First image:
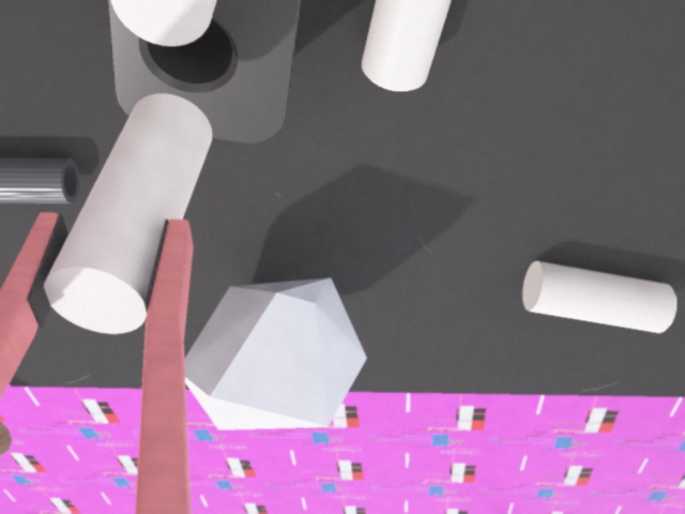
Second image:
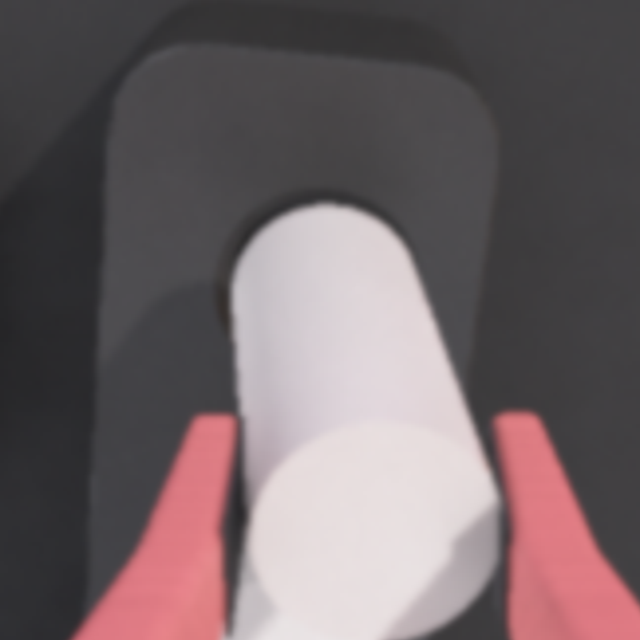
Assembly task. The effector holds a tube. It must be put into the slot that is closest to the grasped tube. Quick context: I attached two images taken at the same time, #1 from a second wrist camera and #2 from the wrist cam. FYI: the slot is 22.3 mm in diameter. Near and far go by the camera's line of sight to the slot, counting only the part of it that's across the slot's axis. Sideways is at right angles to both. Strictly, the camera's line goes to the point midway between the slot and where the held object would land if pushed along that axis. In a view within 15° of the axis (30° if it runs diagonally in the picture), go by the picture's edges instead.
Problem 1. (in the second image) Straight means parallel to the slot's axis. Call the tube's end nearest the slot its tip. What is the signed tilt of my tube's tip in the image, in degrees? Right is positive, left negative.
-3.8°
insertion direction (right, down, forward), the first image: [0.05, -0.76, 0.65]
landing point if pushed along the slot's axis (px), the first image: (188, 73)
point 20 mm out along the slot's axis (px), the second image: (318, 345)
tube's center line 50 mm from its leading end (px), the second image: (368, 498)
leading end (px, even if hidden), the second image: (324, 292)
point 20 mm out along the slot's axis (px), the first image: (173, 100)
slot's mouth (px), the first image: (188, 52)
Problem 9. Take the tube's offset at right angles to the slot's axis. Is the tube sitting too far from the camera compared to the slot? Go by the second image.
No
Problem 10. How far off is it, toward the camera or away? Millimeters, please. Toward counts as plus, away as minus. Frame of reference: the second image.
+6.6 mm
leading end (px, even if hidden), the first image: (172, 125)
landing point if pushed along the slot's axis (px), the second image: (323, 238)
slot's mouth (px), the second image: (318, 290)
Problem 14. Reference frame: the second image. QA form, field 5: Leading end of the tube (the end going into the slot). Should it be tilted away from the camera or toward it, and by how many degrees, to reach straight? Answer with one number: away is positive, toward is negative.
2.3°
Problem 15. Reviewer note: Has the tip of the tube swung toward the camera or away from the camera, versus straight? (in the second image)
The tip has swung 2.3° toward the camera.
